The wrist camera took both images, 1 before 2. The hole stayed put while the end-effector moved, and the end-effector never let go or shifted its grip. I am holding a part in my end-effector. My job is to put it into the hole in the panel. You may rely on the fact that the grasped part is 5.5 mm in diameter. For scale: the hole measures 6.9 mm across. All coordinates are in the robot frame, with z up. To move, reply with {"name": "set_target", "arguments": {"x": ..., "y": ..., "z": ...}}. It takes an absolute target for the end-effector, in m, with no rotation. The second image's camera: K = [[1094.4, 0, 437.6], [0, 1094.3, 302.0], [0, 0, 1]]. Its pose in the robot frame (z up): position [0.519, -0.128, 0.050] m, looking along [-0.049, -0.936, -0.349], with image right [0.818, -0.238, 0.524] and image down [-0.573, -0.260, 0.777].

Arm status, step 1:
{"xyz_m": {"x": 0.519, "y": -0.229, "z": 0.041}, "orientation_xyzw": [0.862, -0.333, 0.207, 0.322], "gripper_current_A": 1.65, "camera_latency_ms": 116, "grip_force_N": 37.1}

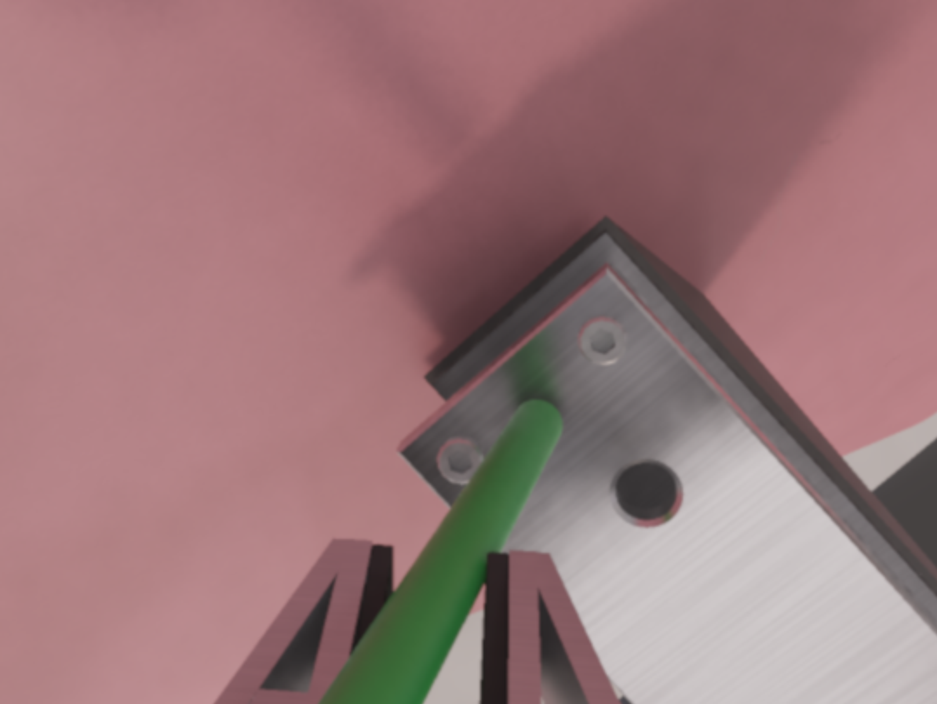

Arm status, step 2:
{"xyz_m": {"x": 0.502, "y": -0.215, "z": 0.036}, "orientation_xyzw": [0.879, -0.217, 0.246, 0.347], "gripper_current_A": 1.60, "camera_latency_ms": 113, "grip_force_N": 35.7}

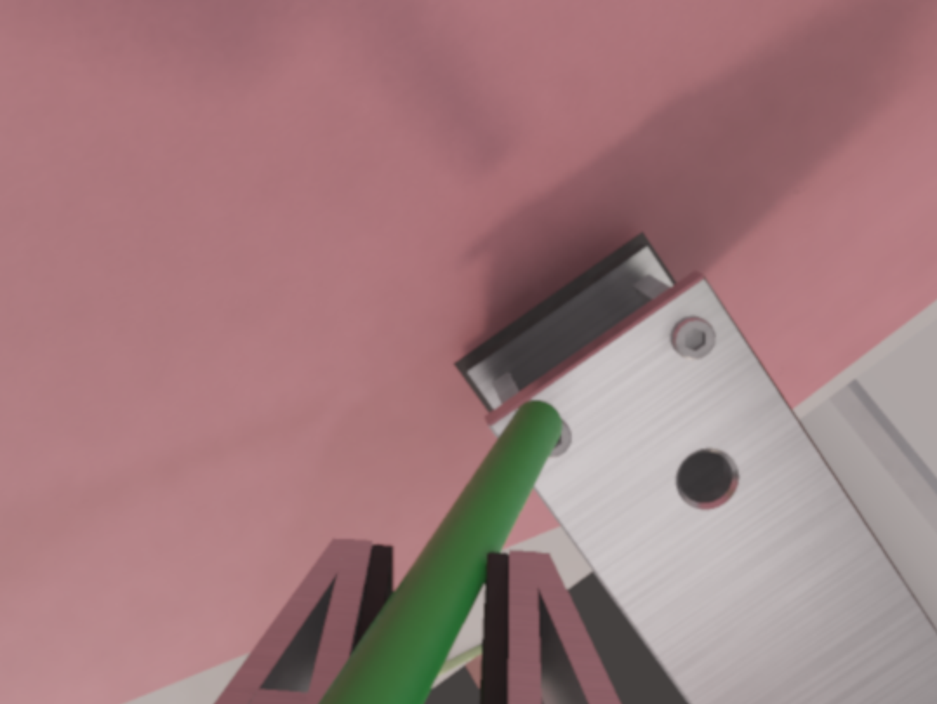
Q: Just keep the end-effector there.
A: {"name": "set_target", "arguments": {"x": 0.502, "y": -0.215, "z": 0.036}}
